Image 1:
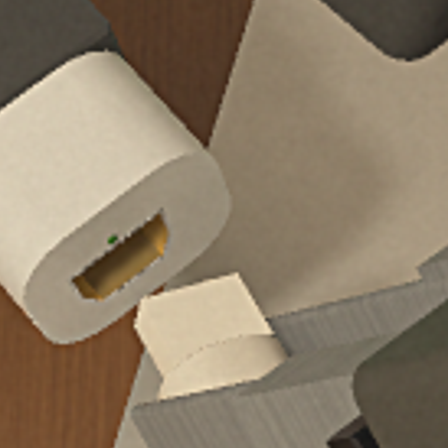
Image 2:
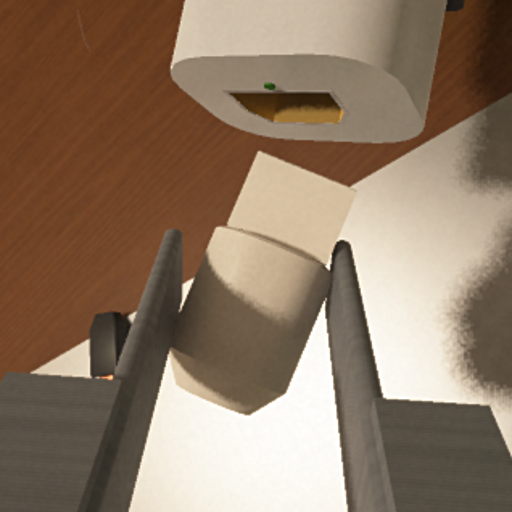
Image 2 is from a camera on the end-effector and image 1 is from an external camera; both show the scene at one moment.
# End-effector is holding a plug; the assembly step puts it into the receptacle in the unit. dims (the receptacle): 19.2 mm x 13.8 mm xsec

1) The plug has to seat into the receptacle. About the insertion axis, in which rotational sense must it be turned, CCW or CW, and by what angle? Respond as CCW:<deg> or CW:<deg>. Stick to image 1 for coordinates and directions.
CCW:25
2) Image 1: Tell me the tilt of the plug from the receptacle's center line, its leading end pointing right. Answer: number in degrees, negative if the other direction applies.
+10
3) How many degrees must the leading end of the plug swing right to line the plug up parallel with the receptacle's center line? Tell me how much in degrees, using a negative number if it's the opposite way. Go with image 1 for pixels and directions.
-10
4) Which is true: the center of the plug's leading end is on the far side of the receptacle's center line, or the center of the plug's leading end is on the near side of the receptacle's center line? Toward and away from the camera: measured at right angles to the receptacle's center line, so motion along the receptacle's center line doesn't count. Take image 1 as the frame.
far side
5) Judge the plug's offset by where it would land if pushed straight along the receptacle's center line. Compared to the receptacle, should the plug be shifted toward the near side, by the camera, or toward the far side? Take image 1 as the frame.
Toward the near side, 5.8 mm.
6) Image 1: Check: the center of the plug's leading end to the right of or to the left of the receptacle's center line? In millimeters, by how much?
right, 2.4 mm
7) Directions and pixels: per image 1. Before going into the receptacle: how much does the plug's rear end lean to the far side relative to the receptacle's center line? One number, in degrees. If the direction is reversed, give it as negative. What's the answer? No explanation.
-6
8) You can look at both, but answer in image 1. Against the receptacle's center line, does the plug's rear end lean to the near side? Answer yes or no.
yes
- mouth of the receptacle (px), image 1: [124, 261]
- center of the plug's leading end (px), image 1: [183, 307]
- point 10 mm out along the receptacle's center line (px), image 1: [158, 300]
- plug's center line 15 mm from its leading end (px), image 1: [220, 372]
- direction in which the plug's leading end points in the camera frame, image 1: [-0.50, -0.79, 0.36]
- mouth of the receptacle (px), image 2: [291, 108]
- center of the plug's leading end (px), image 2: [305, 179]
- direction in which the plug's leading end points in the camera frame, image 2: [0.39, -0.92, 0.06]
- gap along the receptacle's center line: 11.4 mm
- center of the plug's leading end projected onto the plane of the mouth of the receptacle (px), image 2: [317, 120]
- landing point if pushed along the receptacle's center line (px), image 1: [144, 264]
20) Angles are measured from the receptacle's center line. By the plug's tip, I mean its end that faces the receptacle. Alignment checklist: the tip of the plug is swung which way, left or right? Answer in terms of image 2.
right
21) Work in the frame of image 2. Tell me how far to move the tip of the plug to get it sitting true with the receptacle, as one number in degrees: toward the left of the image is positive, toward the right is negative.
12°
